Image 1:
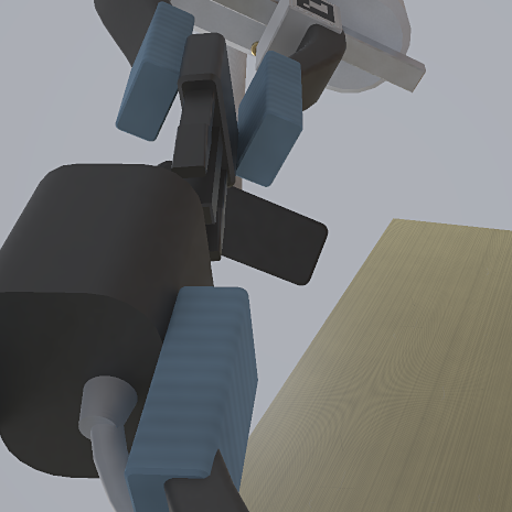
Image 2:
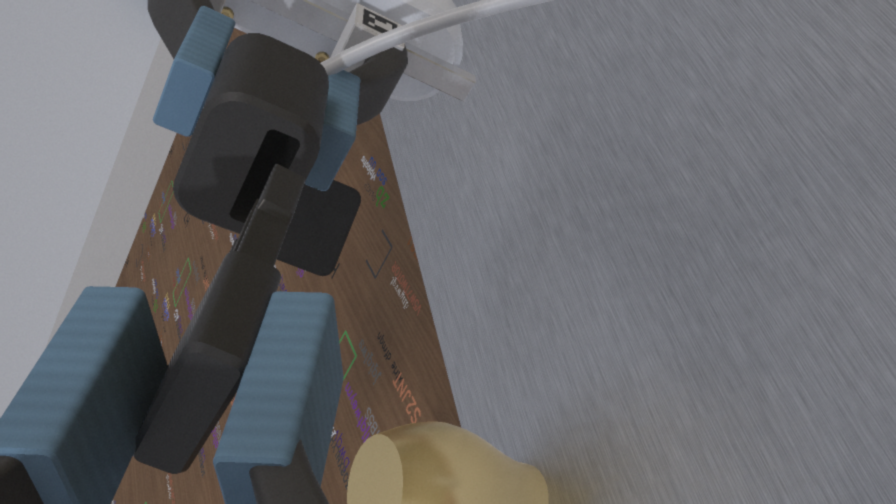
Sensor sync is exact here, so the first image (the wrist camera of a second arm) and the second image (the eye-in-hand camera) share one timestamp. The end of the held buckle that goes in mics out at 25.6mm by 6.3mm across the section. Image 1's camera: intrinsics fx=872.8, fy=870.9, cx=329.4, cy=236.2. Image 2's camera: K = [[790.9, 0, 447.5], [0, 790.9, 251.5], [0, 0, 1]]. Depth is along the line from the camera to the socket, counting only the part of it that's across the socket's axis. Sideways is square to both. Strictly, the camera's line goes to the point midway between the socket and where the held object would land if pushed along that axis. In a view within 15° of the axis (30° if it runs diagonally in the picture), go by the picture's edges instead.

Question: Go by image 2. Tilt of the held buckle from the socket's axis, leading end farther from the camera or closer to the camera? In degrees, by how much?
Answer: 0°

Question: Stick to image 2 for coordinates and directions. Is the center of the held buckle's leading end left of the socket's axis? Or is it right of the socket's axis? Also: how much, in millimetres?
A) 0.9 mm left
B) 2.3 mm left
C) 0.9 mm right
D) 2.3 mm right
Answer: D

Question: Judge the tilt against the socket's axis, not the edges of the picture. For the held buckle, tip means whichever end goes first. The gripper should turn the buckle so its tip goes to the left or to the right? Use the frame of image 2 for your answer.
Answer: So the tip goes to the left.

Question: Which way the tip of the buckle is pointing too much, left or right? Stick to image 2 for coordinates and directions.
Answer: It points too much to the right.

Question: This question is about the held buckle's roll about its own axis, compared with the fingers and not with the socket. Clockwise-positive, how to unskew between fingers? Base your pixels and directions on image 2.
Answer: -31°

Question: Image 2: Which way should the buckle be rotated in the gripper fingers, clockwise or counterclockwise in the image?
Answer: Counterclockwise

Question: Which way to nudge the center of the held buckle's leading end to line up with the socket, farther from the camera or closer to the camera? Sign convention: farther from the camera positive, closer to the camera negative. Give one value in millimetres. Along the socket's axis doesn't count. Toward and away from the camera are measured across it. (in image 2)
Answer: 10.0

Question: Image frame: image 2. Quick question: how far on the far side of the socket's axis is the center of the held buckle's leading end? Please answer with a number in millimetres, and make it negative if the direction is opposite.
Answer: -10.0

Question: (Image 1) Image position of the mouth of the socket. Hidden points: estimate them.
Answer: (159,253)

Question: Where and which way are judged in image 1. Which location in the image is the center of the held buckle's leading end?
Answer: (197,216)

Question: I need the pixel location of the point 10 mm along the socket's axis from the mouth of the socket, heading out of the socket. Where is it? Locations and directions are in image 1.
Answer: (172,218)

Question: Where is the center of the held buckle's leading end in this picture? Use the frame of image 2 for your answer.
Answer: (267,213)

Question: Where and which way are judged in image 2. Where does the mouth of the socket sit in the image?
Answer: (263,180)

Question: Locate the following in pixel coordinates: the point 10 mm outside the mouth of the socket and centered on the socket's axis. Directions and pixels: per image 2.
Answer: (257,206)

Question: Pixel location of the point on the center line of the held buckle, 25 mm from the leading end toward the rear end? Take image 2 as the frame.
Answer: (233,296)

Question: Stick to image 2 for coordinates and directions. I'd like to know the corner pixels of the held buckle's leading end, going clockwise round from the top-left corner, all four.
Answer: (275,163), (306,178), (260,259), (231,246)

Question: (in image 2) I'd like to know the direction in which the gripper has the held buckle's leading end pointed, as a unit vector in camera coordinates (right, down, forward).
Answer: [0.05, -0.60, 0.79]

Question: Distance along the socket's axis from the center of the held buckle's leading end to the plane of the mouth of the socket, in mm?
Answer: 24.8 mm

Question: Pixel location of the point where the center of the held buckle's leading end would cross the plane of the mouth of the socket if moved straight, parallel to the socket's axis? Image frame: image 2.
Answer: (282,146)

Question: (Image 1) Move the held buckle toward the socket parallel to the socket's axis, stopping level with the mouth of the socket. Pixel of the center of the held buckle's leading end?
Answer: (170,300)

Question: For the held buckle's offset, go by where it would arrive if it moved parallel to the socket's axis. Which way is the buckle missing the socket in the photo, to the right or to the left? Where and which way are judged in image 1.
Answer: It's missing it to the right.
